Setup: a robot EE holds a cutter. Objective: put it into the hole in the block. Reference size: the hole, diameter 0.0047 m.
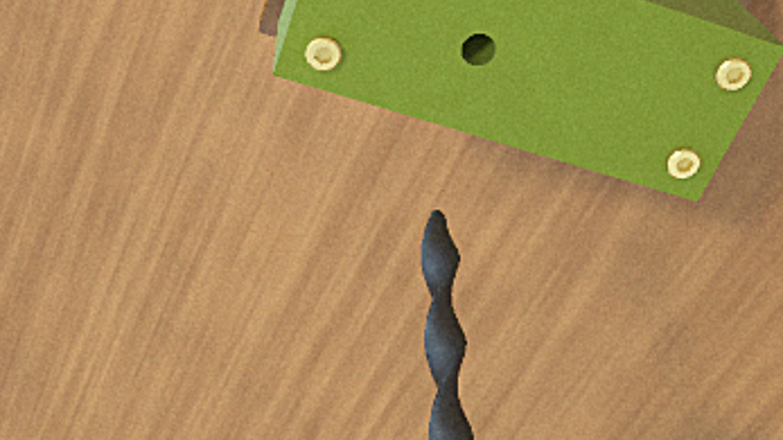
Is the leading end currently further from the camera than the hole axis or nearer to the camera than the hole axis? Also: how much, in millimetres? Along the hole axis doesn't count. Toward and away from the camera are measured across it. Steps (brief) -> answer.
Leading end at (438, 222), hole at (478, 49)
Gap along the axis ≈ 31.1 mm
Pushed straight in, it lands at (416, 103)
Its miss has a component of 35.8 px further from the camera
Scale that way ≈ 6.66 px/mm
Offset = 35.8 / 6.66 = 5.4 mm
Answer: Further, 5.4 mm
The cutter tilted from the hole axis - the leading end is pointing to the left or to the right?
Right
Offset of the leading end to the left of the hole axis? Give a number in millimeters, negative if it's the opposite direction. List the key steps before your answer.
Leading end at (438, 222), hole at (478, 49)
Gap along the axis ≈ 31.1 mm
Pushed straight in, it lands at (416, 103)
Its miss has a component of 73.3 px to the left
Scale that way ≈ 7.35 px/mm
Offset = 73.3 / 7.35 = 10.0 mm
Answer: +10.0
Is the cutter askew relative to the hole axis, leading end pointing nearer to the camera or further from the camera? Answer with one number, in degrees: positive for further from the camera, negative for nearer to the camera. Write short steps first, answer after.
Leading end at (438, 222)
20 mm back along its center line: (447, 376)
If it were straight, that would be at (458, 333)
The difference has a component of 46.5 px further from the camera
At about 8.08 px/mm, that's 46.5 / 8.08 = 5.8 mm
Its rear end leans asin(5.8 / 20) = 17° that way, so its leading end points nearer to the camera
Answer: -17
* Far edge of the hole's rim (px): (482, 65)
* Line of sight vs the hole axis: 24°
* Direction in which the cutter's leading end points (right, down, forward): [0.01, -0.73, 0.68]
